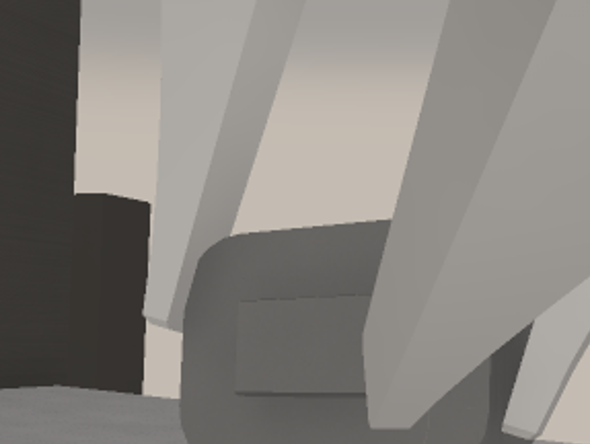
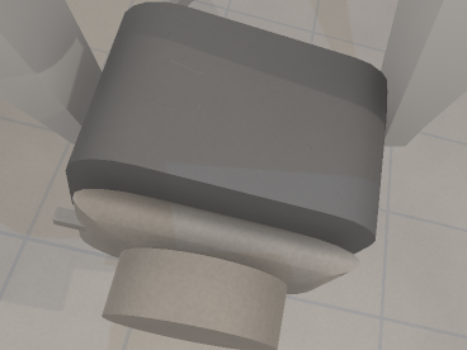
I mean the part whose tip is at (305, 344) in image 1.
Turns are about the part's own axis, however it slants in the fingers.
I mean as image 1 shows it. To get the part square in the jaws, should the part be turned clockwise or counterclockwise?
clockwise
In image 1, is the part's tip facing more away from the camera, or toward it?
toward
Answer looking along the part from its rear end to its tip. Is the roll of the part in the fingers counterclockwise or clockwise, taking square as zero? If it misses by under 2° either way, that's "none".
clockwise
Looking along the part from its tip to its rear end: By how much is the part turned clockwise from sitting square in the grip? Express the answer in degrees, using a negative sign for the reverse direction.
-16
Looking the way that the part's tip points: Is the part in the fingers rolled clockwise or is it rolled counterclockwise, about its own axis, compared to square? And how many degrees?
16° clockwise
